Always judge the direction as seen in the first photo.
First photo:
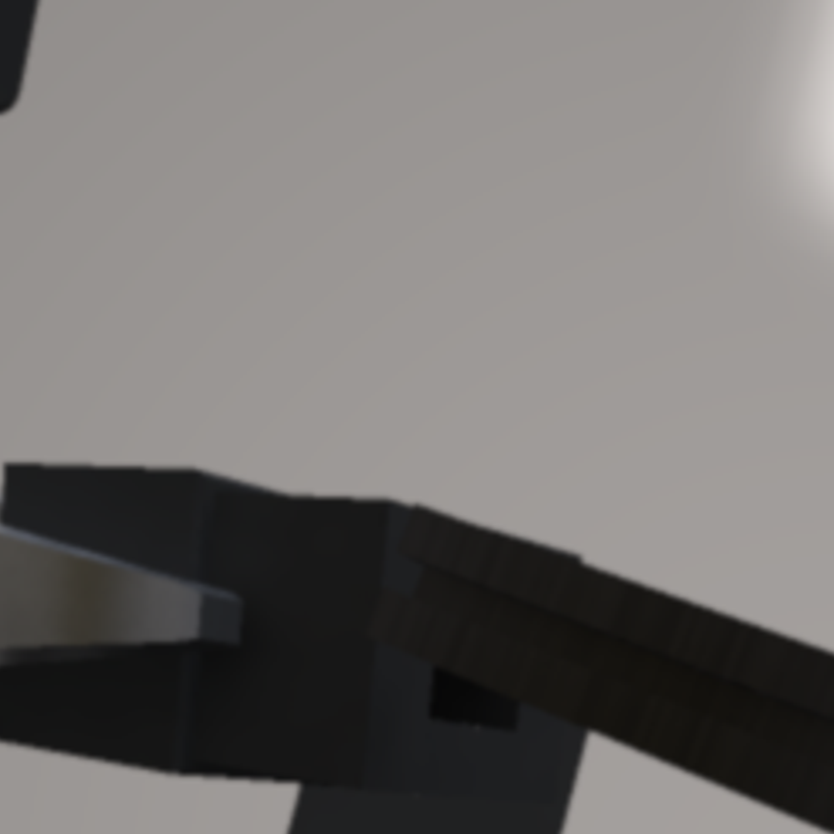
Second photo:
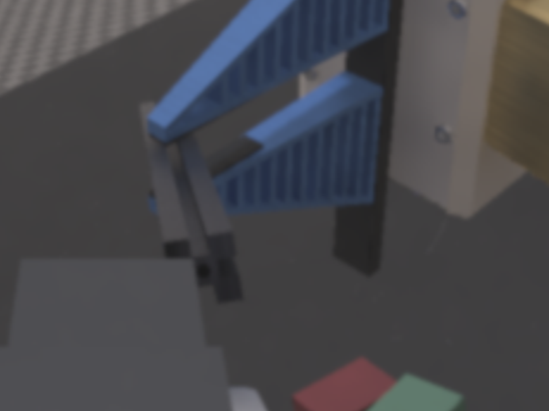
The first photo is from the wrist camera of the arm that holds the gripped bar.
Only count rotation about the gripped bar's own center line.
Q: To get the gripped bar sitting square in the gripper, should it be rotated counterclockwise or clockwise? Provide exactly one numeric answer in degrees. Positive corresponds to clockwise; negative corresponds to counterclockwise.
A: -6.9
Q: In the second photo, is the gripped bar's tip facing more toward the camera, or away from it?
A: Toward
